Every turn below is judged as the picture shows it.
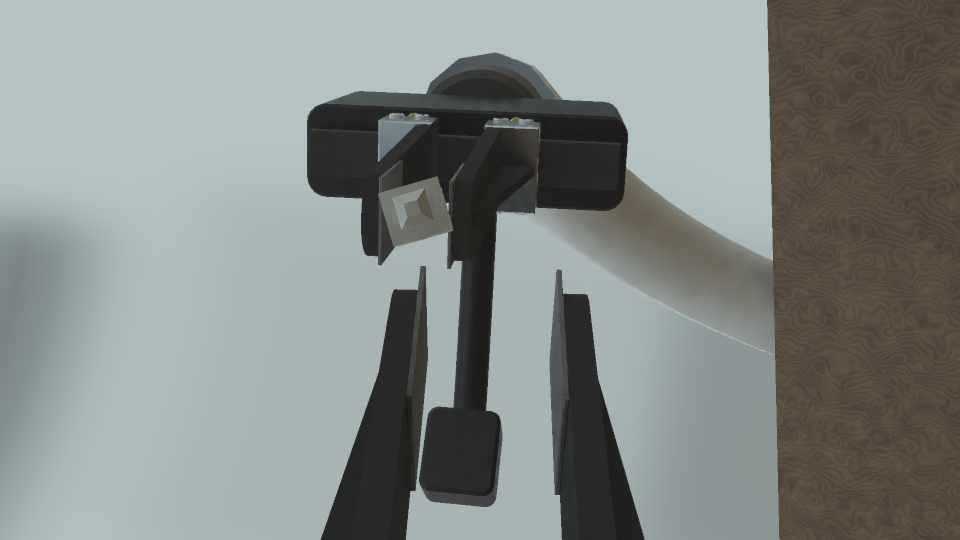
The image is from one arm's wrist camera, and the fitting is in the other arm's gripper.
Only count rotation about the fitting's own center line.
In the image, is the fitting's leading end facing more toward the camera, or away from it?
toward
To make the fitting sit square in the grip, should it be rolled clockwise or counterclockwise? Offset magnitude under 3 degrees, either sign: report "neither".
clockwise
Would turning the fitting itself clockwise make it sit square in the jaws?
yes
